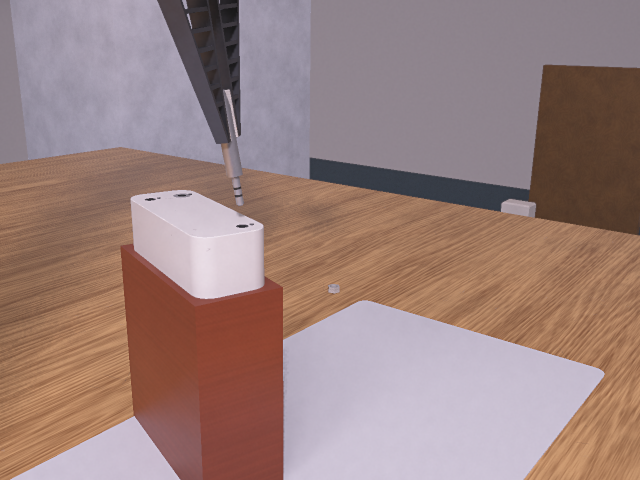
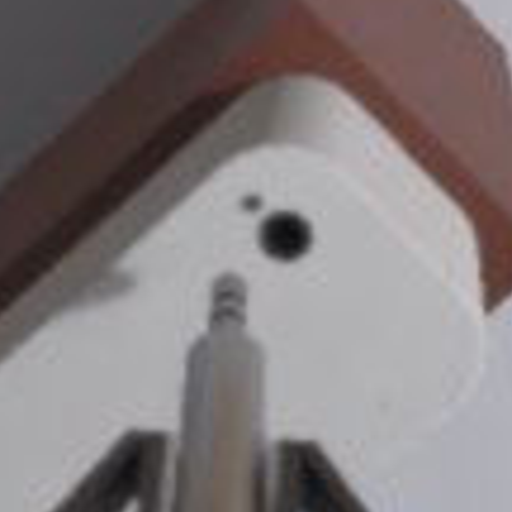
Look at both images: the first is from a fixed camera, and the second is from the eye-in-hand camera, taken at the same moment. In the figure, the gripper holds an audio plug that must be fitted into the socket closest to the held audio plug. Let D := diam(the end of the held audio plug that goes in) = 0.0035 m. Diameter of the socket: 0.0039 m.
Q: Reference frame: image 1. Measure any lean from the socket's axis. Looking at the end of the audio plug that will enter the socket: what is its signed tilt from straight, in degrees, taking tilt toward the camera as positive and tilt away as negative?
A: -2°
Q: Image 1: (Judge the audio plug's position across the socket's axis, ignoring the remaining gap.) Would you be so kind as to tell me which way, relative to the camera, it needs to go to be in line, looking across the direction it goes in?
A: Toward the camera
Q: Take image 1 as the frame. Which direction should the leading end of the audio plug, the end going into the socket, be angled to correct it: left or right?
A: left
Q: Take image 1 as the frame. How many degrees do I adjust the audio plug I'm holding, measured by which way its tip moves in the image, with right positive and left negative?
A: -9°
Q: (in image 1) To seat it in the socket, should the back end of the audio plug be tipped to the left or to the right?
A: right
